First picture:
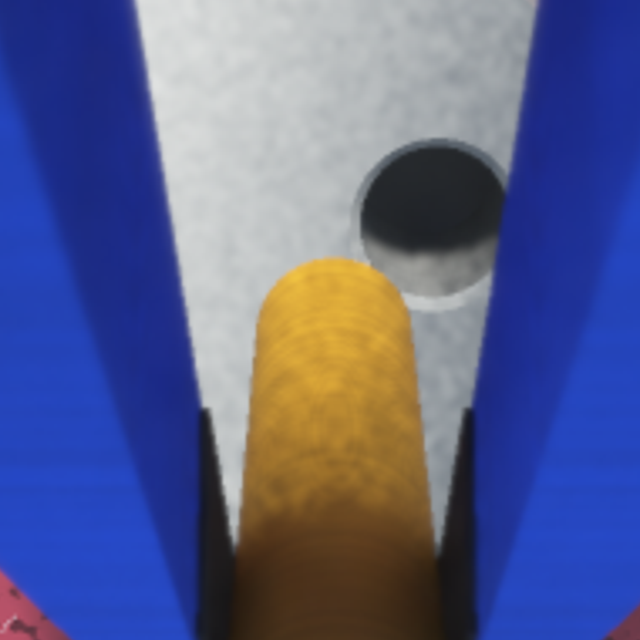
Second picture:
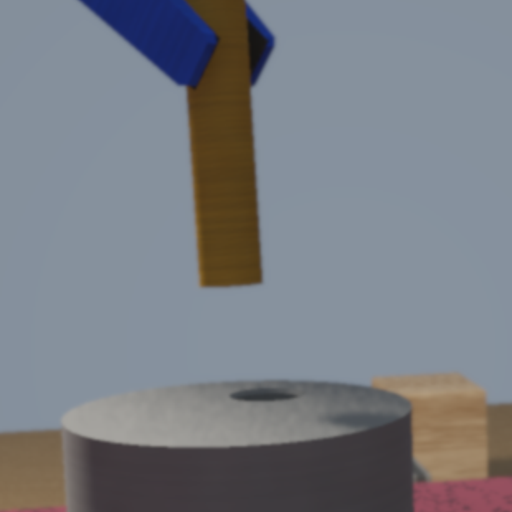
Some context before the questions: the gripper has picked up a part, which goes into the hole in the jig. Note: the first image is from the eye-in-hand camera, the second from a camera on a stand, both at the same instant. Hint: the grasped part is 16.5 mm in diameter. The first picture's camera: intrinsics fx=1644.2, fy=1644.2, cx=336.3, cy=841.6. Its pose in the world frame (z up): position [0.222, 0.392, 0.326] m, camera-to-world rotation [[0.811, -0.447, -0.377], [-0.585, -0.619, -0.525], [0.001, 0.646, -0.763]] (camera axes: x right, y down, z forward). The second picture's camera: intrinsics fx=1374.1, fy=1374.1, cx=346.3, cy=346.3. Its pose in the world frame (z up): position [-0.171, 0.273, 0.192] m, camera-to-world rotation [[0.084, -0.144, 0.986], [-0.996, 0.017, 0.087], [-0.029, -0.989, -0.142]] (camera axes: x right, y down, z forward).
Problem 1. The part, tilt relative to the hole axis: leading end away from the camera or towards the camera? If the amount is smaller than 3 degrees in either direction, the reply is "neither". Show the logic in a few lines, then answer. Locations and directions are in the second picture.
If it were straight, the part would be seen about 85° from end-on
It's seen about 86° from end-on
Its tail end leans 86 - 85 = 1° away from the camera, so its leading end points towards the camera
=> neither
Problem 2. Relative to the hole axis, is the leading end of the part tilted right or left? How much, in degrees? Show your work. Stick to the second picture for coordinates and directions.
Leading end at (231, 284)
50 mm back along its center line: (218, 89)
If it were straight, that would be at (223, 89)
The difference has a component of 4.7 px left
At about 3.94 px/mm, that's 4.7 / 3.94 = 1.2 mm
Its tail end leans asin(1.2 / 50) = 1° that way, so its leading end points right
=> 1 degree right
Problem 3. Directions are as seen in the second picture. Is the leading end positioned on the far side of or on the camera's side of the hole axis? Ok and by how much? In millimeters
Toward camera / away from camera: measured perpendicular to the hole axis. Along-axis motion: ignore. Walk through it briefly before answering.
The second picture: leading end at (231, 284), hole at (267, 394)
The first picture: leading end at (333, 336), hole at (435, 227)
Let g be the gap along the axis, d the offset away from the second picture's camera, and s the offset to the right in the second picture
s ≈ -8.4 mm
In the second picture it looks 28.8 mm out along the axis: 0.98 g + 0.17 d = 28.8
In the first picture it looks -12.0 mm across the axis (right is positive): 0.82 d + 0.58 s = -12.0
Solving: g = 30.9 mm, d = -8.7 mm
=> 8.7 mm to the camera's side
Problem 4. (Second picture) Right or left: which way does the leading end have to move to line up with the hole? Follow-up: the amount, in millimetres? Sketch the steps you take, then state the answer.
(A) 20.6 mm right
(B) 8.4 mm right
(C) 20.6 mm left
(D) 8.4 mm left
Leading end at (231, 284), hole at (267, 394)
Gap along the axis ≈ 30.8 mm
Pushed straight in, it lands at (236, 401)
Its miss has a component of 31.5 px left
Scale that way ≈ 3.77 px/mm
Offset = 31.5 / 3.77 = 8.4 mm
=> B
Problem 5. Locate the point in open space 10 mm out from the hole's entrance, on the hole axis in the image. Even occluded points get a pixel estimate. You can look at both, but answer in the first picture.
(439, 259)
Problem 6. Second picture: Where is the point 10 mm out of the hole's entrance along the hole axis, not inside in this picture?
(266, 357)
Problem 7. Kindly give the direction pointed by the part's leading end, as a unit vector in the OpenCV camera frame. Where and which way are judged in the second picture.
[0.06, 0.99, 0.11]
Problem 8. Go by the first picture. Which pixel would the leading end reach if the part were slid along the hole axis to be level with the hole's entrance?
(334, 230)
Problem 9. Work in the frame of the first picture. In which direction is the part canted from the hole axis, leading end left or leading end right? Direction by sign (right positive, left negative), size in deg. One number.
0
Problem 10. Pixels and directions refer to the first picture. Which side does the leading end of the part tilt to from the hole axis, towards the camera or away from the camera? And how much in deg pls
2 degrees away
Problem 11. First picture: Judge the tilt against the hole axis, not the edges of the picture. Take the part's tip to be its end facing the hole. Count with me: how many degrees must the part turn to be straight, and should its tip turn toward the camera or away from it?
2 degrees, toward the camera.
